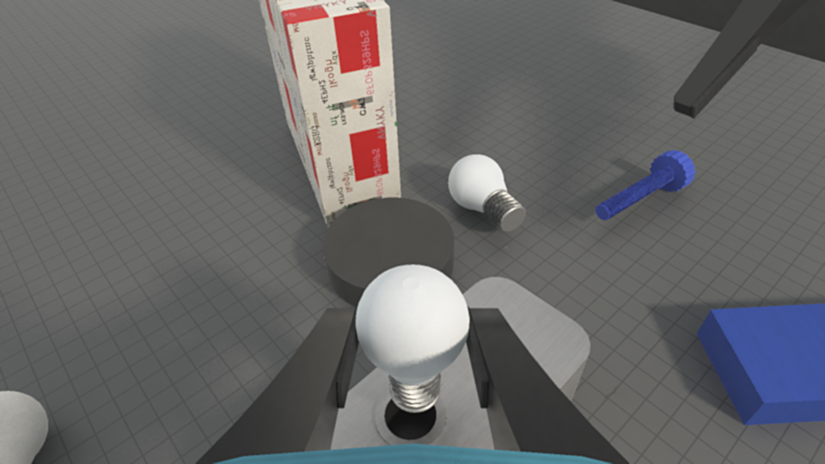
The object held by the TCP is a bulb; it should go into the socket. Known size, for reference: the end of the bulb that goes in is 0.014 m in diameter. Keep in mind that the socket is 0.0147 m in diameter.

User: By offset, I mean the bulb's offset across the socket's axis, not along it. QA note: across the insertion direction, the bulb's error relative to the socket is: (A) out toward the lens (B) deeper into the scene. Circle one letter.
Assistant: B

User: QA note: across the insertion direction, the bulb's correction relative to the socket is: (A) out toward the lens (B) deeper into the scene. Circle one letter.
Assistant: A

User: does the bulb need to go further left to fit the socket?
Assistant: yes

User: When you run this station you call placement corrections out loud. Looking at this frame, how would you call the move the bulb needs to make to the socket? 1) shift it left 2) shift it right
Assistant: 1
